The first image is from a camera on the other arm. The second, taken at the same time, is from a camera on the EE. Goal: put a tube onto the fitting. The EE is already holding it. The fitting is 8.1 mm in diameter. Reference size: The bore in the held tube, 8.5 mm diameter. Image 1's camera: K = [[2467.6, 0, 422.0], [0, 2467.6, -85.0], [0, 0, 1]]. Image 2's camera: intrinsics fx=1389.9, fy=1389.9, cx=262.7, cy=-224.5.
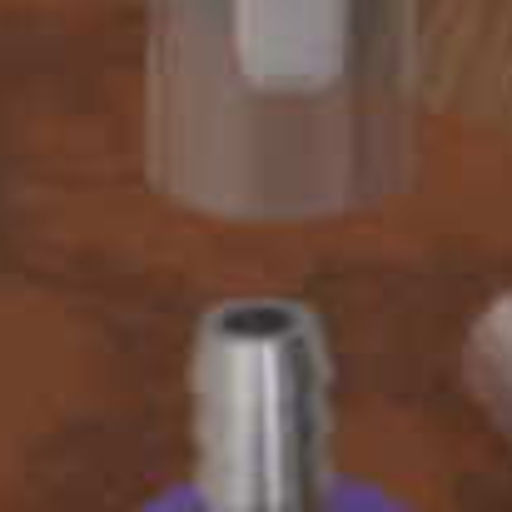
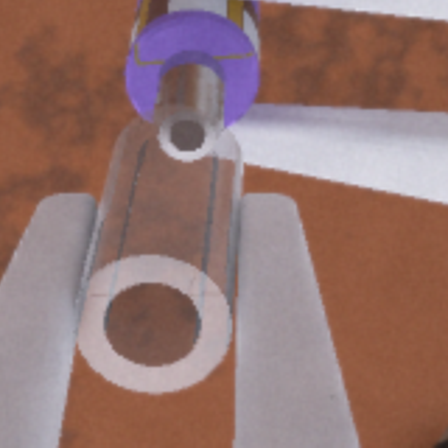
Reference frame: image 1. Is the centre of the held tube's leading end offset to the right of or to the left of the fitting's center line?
right
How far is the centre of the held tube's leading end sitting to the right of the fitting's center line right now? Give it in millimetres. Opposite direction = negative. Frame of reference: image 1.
1.4
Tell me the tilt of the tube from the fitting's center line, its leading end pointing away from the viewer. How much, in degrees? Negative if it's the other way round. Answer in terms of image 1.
-2
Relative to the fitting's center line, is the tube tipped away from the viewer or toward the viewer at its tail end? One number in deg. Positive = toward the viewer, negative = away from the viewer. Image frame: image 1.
-2
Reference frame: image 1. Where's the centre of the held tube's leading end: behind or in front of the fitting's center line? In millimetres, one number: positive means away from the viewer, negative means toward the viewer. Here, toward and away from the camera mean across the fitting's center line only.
0.7
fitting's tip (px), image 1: (257, 321)
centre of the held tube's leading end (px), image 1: (279, 182)
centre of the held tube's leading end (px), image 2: (177, 163)
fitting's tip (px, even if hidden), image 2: (187, 135)
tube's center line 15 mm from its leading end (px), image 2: (164, 246)
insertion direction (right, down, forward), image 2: [-0.01, -0.30, 0.95]
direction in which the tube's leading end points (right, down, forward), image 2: [0.02, -0.26, 0.97]
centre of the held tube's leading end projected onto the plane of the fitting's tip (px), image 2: (181, 124)
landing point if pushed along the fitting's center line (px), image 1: (283, 315)
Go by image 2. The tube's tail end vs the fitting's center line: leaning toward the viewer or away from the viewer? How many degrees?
2° toward
